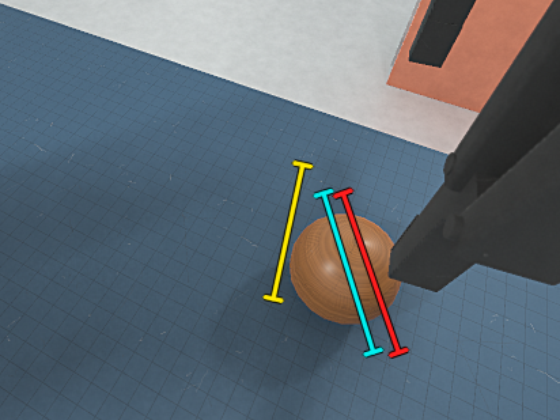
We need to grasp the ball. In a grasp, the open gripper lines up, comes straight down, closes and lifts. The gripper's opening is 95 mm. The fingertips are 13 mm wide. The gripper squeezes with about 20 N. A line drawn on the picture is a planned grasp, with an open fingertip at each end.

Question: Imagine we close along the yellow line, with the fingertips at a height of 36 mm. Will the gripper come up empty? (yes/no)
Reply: yes
